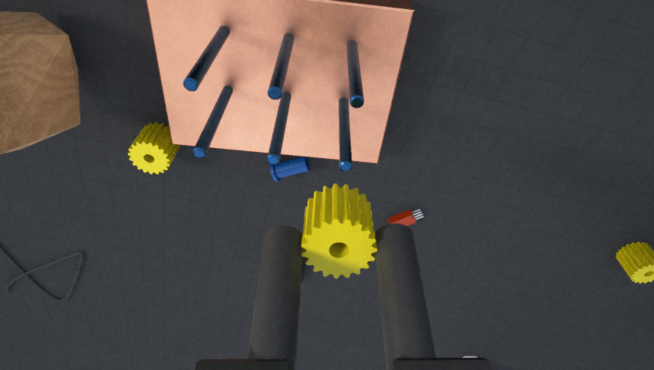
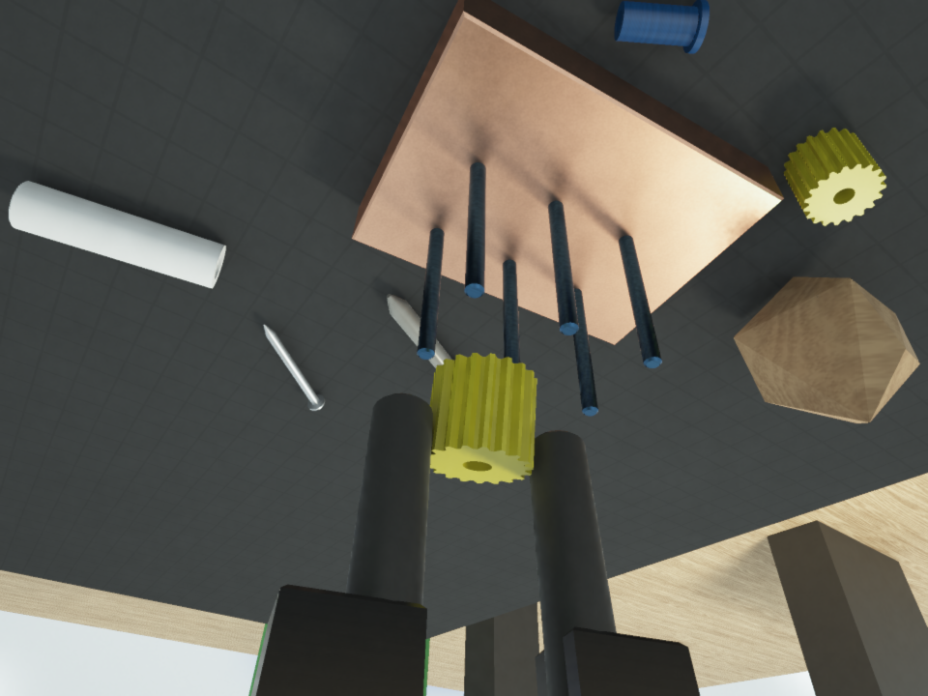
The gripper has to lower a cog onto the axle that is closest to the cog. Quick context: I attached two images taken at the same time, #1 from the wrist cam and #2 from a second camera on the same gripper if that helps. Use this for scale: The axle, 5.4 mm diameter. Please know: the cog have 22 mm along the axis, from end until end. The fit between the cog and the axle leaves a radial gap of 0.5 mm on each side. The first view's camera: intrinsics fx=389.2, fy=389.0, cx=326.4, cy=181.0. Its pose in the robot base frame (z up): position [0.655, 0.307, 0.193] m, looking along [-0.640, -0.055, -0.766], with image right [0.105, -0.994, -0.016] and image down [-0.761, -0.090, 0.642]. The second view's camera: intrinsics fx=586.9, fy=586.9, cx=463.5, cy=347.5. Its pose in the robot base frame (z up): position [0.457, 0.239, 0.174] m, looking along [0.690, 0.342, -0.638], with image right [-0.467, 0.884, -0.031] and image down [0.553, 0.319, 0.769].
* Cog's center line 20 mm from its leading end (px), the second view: [478, 458]
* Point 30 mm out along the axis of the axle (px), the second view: [472, 384]
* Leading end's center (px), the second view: [485, 378]
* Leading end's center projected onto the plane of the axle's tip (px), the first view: [337, 167]
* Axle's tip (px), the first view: [345, 167]
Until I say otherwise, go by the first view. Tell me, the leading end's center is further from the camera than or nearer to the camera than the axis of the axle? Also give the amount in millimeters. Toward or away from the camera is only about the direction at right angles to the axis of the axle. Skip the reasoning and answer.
Nearer, 0.3 mm
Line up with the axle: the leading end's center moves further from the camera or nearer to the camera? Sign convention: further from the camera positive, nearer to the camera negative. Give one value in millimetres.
0.3
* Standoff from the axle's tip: 27.2 mm
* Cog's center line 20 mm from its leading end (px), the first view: [338, 246]
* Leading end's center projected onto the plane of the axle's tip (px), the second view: [486, 296]
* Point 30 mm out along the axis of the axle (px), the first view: [347, 217]
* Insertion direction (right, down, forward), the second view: [0.03, -0.77, 0.64]
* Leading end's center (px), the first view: [338, 212]
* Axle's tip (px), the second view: [474, 292]
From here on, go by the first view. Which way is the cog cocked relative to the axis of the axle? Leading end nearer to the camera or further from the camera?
Further
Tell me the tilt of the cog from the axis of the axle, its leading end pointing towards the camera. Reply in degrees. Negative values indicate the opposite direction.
-10
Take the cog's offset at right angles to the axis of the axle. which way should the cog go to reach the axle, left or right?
right
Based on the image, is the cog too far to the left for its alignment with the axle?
Yes
